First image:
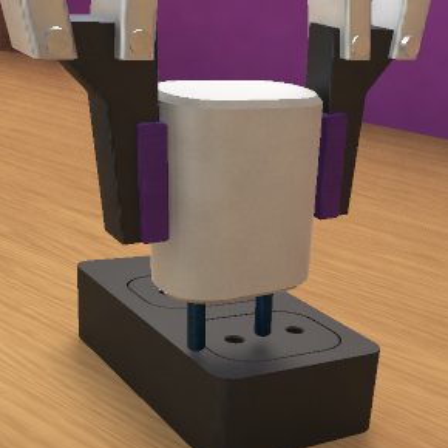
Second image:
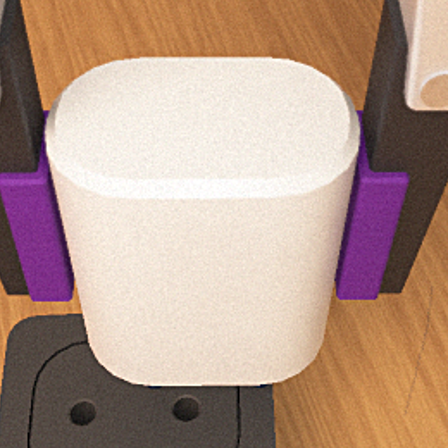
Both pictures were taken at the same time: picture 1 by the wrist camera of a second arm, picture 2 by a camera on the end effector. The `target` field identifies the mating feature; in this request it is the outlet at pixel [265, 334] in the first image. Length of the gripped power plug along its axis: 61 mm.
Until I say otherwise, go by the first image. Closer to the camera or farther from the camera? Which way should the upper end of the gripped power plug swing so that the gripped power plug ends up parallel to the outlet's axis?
farther
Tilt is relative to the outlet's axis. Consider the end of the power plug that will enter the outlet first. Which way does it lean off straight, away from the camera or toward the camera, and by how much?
Away from the camera, 4.7°
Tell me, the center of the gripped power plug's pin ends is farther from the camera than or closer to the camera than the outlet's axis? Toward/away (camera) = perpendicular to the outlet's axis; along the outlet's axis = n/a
closer
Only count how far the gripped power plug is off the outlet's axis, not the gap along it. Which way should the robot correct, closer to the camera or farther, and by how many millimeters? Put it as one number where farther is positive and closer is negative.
+11.1 mm
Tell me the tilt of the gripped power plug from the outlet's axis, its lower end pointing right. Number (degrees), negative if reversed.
1.2
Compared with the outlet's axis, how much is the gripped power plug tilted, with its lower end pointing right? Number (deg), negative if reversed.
1.2
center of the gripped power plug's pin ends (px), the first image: (230, 340)
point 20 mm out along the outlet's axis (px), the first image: (271, 262)
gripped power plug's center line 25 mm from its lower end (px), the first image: (233, 247)
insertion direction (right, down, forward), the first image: [-0.11, 0.91, 0.40]
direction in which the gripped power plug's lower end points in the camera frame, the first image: [-0.10, 0.87, 0.48]
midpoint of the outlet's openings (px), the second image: (134, 410)
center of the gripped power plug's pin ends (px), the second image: (207, 379)
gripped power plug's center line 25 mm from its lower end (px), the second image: (205, 295)
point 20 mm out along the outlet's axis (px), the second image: (116, 355)
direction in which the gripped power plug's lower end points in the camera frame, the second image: [0.00, 0.54, 0.84]
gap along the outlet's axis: 2.0 mm
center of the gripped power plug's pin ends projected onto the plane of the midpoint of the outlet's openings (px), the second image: (208, 384)
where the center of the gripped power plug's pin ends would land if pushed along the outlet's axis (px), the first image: (229, 347)
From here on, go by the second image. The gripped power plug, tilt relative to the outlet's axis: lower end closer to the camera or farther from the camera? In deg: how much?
2.5 degrees closer
